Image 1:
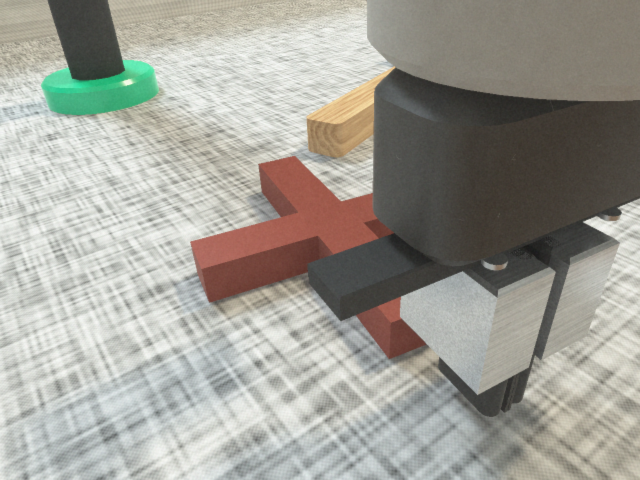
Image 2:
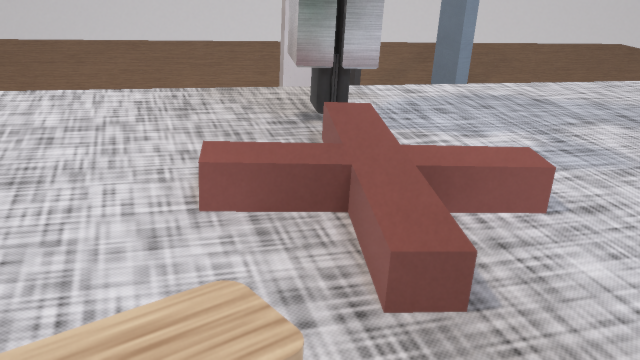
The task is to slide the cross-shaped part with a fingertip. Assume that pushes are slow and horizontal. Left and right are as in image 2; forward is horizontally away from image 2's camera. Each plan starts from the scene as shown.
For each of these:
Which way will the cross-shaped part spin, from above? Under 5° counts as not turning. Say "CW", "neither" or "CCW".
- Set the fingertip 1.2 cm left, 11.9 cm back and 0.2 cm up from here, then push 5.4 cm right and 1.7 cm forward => CCW
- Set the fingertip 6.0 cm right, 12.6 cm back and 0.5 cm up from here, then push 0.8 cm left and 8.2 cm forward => CCW
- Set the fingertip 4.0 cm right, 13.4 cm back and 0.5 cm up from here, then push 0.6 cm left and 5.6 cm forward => CCW
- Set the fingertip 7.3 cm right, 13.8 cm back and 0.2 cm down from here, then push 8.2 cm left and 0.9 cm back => CW
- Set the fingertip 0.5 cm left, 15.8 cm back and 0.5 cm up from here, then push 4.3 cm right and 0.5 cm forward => CCW
